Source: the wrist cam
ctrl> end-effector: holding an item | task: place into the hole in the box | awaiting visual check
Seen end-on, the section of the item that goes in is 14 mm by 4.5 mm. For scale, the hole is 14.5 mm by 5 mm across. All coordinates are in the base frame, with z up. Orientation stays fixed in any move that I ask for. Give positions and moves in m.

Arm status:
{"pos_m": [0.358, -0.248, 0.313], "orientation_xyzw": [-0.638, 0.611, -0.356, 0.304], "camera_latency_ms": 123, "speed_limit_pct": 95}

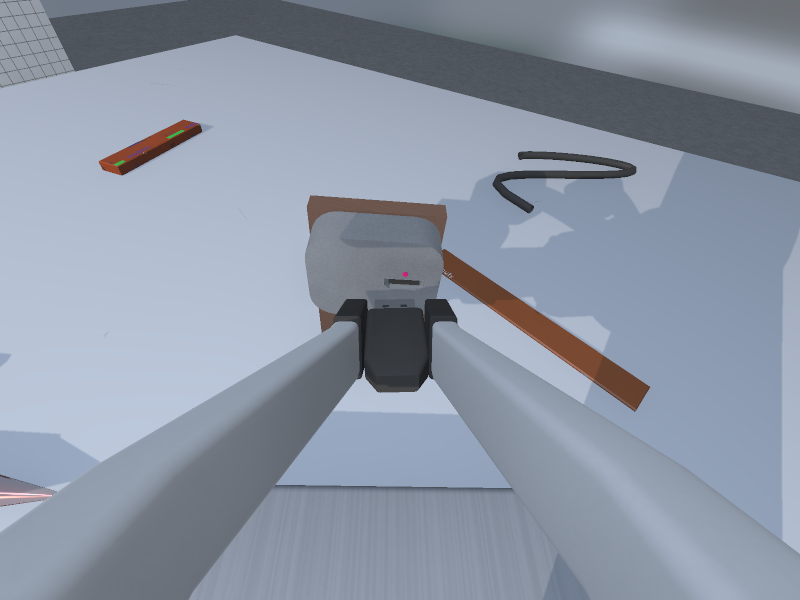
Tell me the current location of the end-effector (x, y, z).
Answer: [0.358, -0.248, 0.313]
